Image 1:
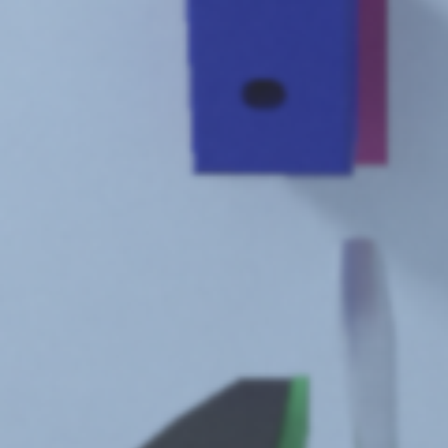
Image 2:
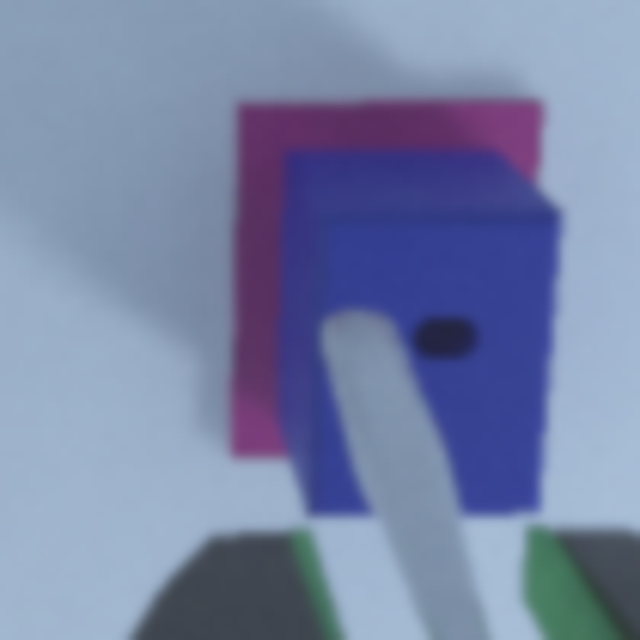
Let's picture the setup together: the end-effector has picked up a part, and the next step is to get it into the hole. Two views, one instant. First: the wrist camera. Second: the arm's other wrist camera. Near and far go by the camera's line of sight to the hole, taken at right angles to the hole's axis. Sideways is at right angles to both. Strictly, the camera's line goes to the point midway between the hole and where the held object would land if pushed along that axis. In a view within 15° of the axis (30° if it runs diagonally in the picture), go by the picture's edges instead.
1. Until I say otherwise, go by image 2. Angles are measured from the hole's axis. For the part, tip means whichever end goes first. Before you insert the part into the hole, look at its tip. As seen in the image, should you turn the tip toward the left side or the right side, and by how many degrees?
The left side, 2.8 degrees
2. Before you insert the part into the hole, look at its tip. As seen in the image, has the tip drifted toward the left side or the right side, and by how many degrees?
The right side, 2.8 degrees
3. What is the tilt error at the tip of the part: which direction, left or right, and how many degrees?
Right, 2.8°
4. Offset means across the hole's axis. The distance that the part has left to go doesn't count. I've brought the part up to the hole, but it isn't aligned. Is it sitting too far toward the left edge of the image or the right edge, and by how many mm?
The left edge, 9.9 mm
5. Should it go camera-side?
No.
